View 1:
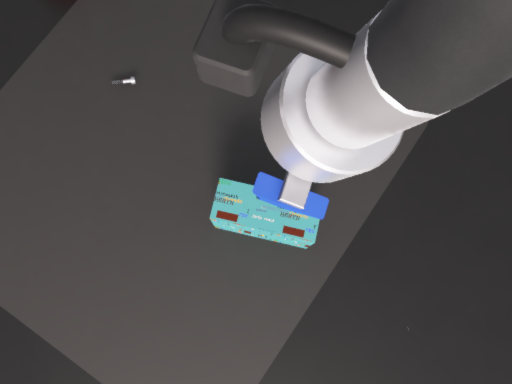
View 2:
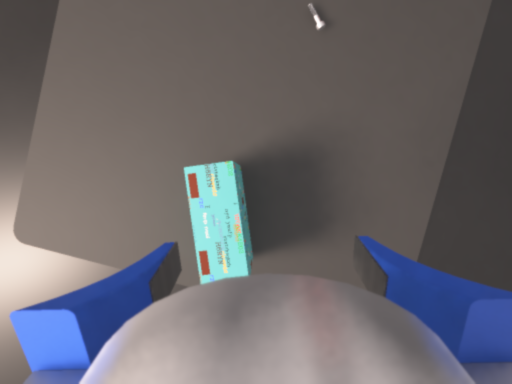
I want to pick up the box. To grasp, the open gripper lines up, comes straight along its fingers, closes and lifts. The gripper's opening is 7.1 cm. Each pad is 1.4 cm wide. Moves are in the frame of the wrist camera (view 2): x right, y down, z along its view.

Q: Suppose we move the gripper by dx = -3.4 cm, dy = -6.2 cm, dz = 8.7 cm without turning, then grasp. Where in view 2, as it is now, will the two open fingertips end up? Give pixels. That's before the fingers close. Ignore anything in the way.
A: (168, 145) and (262, 140)

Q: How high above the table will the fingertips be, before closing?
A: 5.0 cm

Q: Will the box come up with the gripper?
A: No.
